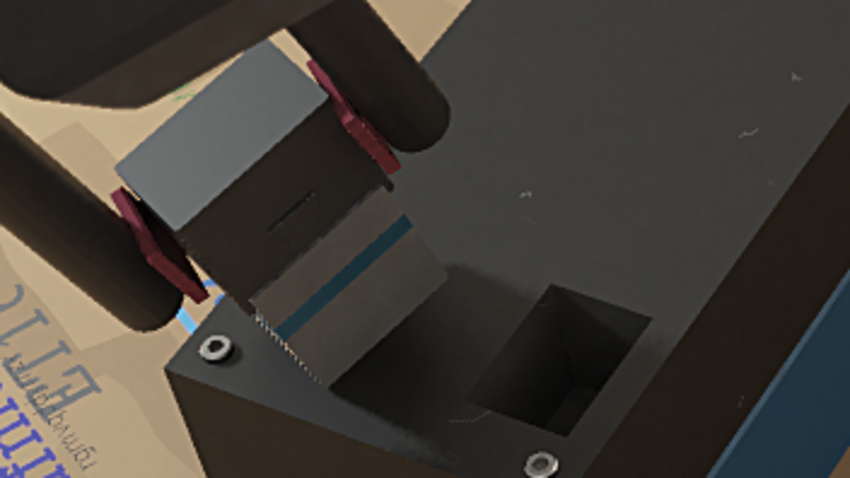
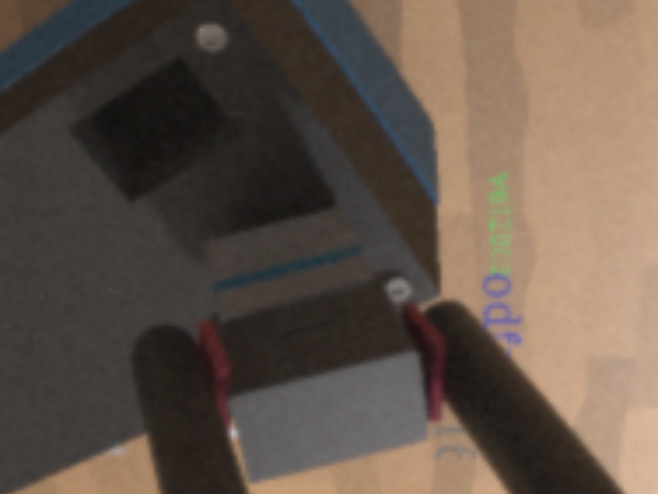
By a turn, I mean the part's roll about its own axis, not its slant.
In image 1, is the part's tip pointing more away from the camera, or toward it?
Away

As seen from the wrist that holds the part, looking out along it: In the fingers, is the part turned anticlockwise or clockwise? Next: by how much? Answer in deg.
Anticlockwise, 13°

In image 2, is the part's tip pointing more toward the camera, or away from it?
Away
